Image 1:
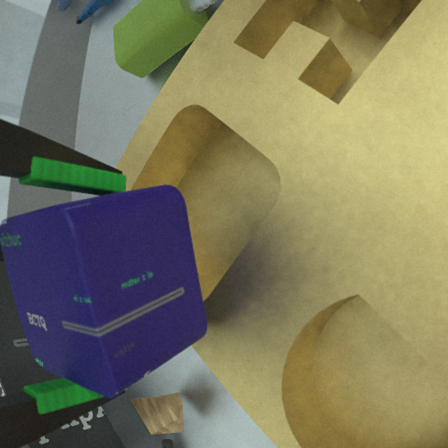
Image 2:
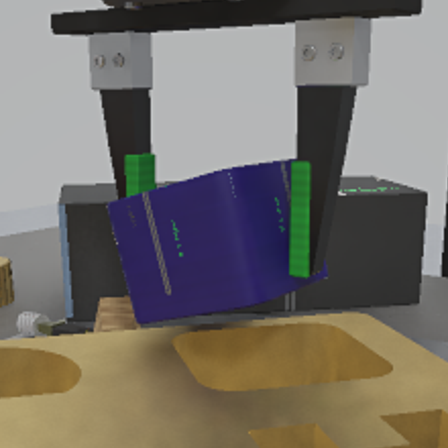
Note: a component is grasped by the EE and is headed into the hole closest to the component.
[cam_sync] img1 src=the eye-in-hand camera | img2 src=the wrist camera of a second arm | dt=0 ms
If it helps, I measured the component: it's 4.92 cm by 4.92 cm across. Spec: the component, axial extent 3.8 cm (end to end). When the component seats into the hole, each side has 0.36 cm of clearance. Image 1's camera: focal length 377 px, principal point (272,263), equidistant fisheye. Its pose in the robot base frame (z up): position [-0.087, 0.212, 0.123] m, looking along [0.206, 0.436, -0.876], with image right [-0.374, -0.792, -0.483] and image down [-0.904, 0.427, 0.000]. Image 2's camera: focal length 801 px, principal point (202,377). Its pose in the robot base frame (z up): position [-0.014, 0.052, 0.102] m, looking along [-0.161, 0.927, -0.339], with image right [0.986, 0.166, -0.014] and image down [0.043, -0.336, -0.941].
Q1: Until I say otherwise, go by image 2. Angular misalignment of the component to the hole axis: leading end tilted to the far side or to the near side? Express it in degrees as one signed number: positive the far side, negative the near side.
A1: -8.6
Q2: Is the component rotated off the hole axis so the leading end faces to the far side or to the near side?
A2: near side
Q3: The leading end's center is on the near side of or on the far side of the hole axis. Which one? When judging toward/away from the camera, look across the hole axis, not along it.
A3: far side
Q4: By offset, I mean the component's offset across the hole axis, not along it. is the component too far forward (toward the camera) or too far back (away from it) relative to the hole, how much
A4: too far back, 20.5 mm
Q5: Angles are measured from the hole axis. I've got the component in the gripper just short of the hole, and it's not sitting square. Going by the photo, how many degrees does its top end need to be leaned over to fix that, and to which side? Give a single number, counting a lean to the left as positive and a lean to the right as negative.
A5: -13.0°
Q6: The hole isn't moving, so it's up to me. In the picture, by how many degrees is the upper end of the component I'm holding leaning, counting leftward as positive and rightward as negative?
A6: 13.0°
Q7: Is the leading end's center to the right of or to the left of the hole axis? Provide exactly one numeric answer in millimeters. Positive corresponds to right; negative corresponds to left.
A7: -13.2
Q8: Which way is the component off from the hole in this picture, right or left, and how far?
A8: Left, 13.2 mm
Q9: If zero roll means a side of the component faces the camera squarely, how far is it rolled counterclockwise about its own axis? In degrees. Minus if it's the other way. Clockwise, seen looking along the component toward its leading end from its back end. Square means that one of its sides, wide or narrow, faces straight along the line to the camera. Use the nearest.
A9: -35.0
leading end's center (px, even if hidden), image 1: (142,264)
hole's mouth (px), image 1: (187,200)
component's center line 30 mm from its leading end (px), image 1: (68,293)
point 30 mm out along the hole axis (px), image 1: (118,187)
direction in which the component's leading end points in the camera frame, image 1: [0.47, -0.27, 0.84]
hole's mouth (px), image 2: (276,352)
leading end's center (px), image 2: (233,300)
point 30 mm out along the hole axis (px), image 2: (278,252)
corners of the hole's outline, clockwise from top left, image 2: (165,334), (329,320), (407,374), (206,394)
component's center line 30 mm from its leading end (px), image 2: (212,206)
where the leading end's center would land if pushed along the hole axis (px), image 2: (233,332)
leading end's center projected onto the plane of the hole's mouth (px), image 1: (165,264)
